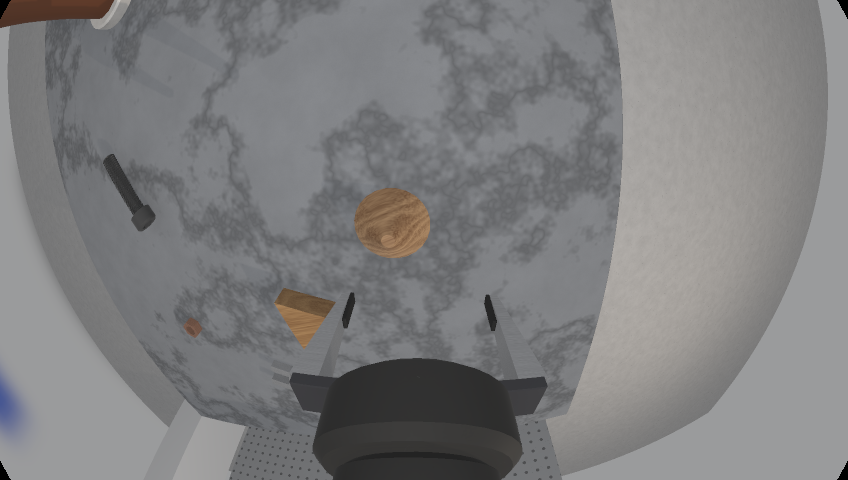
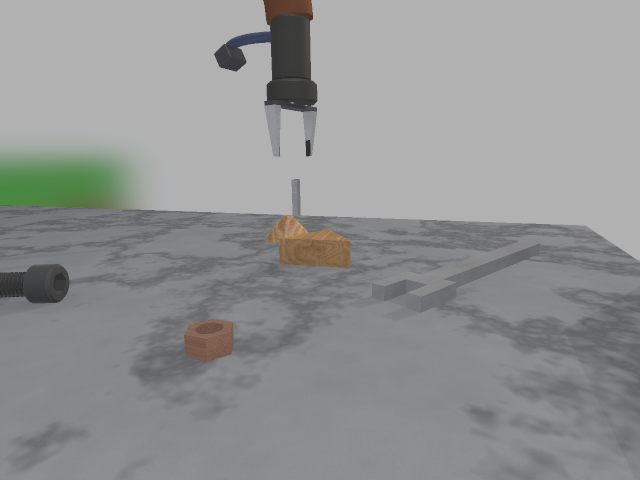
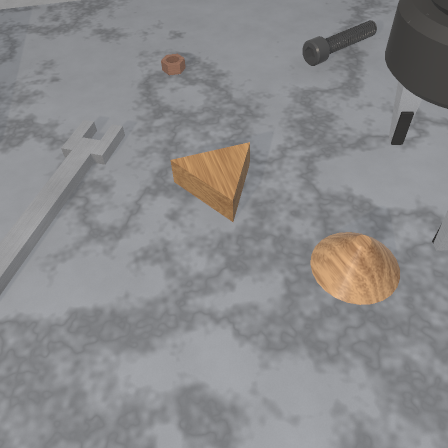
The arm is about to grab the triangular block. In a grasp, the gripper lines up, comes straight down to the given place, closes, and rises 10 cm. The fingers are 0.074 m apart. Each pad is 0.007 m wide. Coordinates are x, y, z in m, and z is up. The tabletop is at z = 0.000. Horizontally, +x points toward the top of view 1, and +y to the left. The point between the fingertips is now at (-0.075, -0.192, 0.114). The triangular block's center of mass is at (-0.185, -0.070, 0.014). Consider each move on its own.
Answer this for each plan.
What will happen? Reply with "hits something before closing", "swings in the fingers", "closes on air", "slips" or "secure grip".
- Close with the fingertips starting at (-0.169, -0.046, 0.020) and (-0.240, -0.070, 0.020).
hits something before closing
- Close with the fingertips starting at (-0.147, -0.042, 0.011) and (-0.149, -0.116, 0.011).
closes on air
